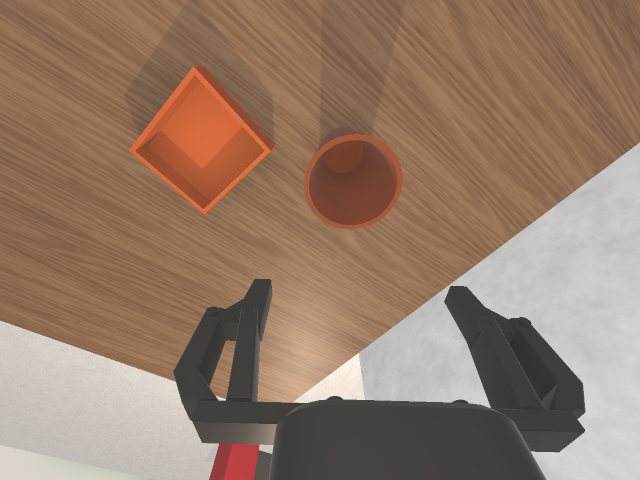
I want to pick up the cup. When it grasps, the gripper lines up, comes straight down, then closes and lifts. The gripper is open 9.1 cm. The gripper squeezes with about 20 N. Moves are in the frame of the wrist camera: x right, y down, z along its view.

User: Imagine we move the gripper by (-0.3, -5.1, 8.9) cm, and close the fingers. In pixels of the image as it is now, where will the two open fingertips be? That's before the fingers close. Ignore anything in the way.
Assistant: (287, 209) and (392, 214)

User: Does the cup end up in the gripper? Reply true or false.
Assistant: false
